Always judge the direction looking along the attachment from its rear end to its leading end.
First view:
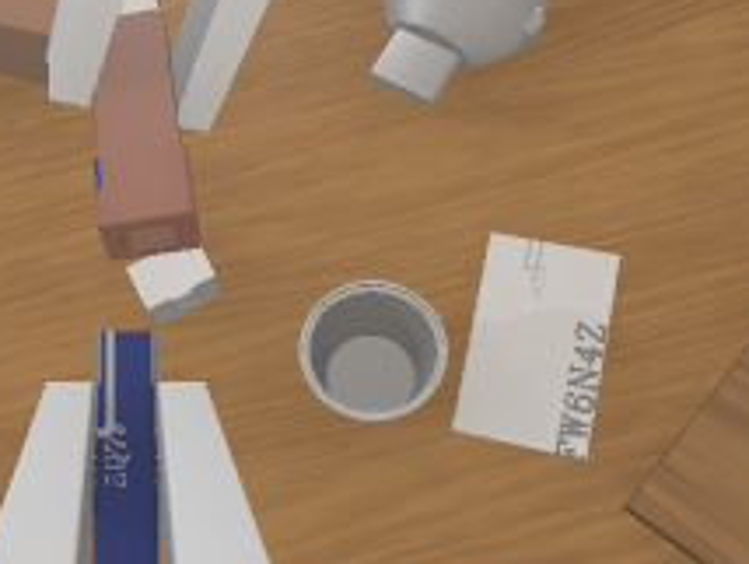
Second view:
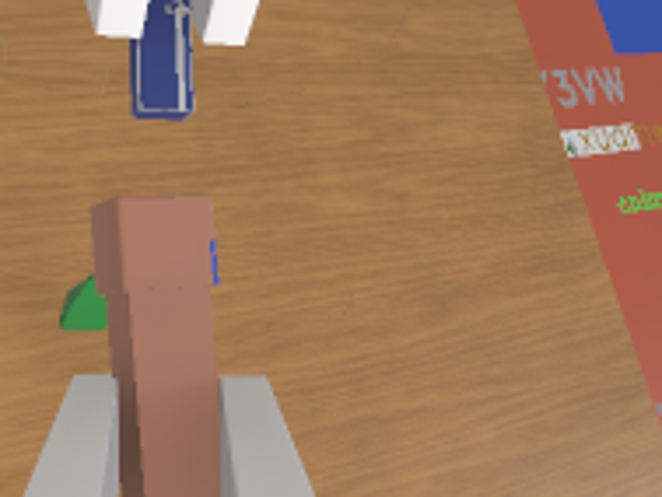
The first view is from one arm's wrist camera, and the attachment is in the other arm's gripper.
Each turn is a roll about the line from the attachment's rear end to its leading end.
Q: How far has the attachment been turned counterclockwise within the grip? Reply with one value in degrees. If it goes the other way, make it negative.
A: -26.6
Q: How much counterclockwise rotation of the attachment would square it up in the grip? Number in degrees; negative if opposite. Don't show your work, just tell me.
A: 26.6
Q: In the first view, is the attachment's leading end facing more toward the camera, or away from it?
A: Toward
